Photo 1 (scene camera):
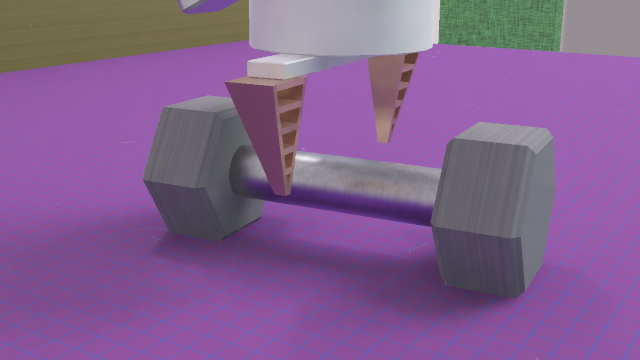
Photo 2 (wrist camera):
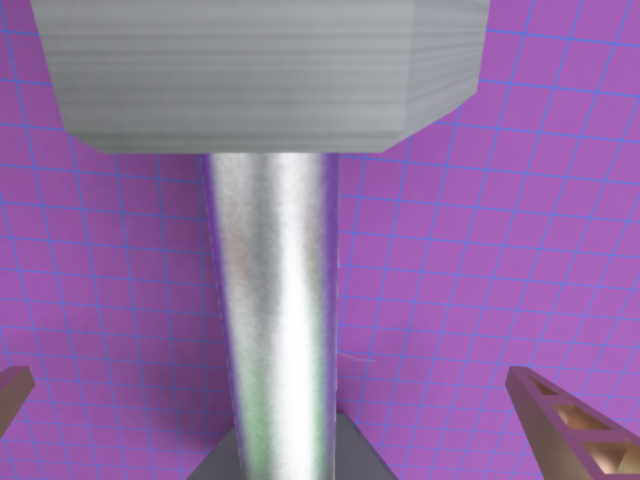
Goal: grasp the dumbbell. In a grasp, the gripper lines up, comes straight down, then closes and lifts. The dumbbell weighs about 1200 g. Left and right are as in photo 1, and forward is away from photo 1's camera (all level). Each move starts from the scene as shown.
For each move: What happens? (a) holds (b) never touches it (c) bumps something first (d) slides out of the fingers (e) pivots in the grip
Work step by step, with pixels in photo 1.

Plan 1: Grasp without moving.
Open fingertips: (284, 192) and (382, 142)
Their height above the table: 3.8 cm
Way in: clear.
The fingers overlap it by 0.3 cm from their tips.
They meet a corner or a slope.
That's too steep for friction to hold.
Answer: d

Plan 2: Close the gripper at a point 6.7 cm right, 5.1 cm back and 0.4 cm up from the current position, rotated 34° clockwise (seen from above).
Open fingertips: (422, 209) and (619, 174)
Their height above the table: 4.3 cm
Way in: clear.
The fingers overlap it by 1.6 cm from their tips.
They meet a corner or a slope.
That's too steep for friction to hold.
Answer: d
